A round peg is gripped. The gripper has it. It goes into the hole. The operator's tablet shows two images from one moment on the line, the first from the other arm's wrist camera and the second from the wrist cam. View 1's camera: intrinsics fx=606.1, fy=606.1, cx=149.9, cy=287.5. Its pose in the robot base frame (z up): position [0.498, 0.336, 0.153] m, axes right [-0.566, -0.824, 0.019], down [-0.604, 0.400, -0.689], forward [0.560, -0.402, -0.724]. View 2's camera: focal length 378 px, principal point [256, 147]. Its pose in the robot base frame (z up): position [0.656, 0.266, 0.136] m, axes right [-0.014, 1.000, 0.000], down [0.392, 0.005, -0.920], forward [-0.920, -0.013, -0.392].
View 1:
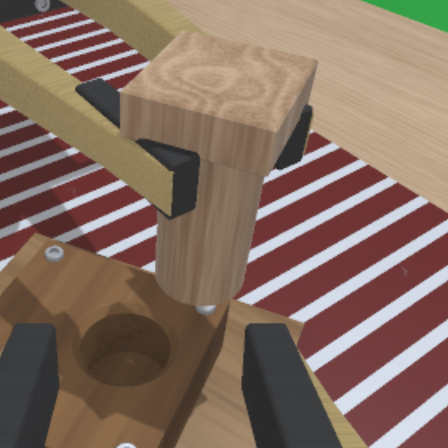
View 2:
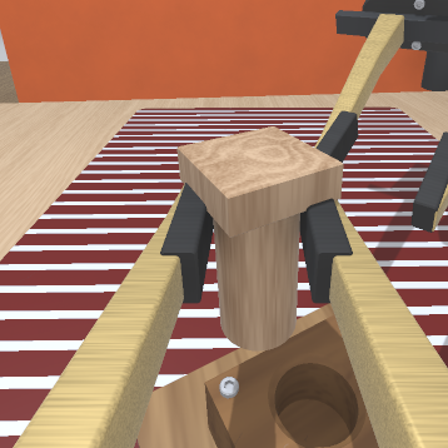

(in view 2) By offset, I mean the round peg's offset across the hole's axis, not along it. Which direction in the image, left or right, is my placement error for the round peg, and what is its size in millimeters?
Left, 17.6 mm
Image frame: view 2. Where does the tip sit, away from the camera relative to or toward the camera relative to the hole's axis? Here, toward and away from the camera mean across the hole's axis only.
away
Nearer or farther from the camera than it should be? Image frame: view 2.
farther
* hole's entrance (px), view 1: [125, 342]
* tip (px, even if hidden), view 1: [198, 279]
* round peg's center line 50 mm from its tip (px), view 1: [222, 90]
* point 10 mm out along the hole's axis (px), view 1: [125, 317]
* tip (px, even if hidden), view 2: [258, 322]
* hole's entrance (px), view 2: [316, 396]
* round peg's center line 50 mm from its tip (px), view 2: [255, 166]
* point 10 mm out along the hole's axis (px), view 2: [318, 372]
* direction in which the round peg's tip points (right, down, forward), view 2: [0.01, 0.92, 0.39]
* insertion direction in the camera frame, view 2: [0.00, 0.92, 0.39]
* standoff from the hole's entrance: 20.7 mm
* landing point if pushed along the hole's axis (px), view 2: [258, 372]
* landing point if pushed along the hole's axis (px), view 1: [192, 332]
